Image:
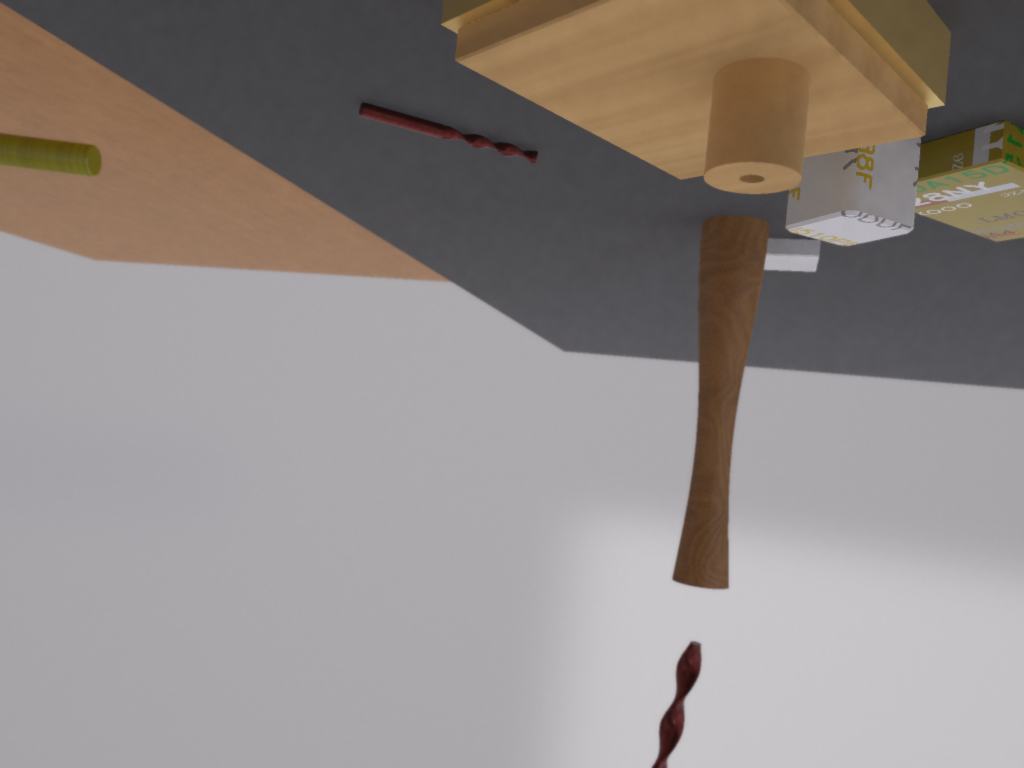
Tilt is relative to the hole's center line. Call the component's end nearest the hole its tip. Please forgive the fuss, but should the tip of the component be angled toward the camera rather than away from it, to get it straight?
Yes
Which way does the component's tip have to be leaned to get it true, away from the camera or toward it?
Toward
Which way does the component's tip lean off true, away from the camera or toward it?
Away
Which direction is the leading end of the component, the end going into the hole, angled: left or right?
right
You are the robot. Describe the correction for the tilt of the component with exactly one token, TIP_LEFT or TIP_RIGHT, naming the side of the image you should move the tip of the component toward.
TIP_LEFT
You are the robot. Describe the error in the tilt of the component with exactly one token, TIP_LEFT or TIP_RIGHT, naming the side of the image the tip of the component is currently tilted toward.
TIP_RIGHT
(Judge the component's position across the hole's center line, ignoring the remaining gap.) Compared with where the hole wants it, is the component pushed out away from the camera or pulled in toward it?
Pulled in
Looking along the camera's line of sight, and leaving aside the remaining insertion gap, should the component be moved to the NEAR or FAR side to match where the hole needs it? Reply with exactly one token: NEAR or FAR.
FAR
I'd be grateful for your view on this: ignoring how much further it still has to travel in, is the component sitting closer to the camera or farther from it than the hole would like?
closer
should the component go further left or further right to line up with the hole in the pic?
further right
